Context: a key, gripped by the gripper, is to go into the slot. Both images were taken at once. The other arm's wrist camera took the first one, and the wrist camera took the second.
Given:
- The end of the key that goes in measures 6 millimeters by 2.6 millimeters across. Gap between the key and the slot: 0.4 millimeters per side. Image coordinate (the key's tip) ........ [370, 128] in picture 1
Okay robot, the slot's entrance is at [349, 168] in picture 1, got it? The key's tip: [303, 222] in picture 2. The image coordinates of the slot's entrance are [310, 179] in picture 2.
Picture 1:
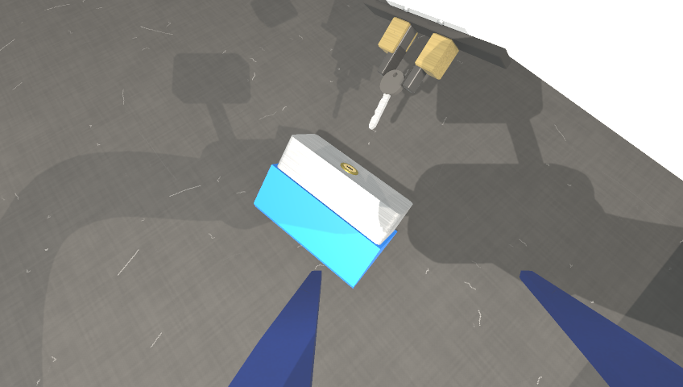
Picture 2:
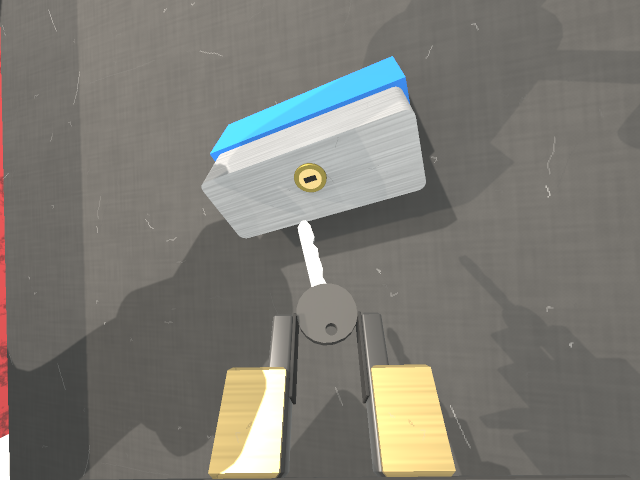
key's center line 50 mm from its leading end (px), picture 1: [398, 71]
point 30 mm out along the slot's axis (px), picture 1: [367, 137]
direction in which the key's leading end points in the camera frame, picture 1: [-0.44, 0.90, 0.06]
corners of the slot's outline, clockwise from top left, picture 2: [303, 178], [315, 174], [317, 179], [305, 183]
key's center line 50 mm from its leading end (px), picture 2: [334, 342]
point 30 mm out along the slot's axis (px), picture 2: [306, 215]
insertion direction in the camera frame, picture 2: [0.03, -0.70, 0.71]
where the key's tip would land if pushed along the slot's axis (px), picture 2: [309, 173]
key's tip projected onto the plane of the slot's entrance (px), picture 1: [347, 168]
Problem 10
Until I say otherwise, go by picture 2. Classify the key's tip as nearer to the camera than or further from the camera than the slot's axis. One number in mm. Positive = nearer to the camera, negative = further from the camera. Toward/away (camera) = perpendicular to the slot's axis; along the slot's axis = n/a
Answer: 3.0
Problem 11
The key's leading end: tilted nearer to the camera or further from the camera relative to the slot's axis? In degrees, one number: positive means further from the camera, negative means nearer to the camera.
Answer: -11
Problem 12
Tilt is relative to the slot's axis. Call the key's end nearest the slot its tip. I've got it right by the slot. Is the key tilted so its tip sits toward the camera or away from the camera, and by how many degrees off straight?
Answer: Tip toward the camera, 11°
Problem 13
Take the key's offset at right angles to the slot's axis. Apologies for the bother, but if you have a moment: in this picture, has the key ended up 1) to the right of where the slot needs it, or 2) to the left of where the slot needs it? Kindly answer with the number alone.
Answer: 2
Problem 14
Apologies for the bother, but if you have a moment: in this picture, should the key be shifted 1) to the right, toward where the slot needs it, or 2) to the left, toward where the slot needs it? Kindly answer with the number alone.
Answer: 1
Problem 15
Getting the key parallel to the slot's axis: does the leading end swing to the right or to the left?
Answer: right
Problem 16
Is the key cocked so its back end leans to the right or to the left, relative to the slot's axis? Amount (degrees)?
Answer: right, 17°
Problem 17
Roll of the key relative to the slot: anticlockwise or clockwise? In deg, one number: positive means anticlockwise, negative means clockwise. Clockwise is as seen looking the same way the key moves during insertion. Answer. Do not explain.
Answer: -20
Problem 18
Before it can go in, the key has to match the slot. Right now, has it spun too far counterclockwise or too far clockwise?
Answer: clockwise
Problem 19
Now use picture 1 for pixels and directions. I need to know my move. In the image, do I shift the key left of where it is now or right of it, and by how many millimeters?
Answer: Right of it, 1.5 mm
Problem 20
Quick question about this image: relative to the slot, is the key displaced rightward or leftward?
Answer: It's displaced leftward.
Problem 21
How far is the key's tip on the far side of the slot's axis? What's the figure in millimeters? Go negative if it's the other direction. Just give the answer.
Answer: -2.8
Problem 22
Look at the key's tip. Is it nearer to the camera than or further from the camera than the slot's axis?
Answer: nearer
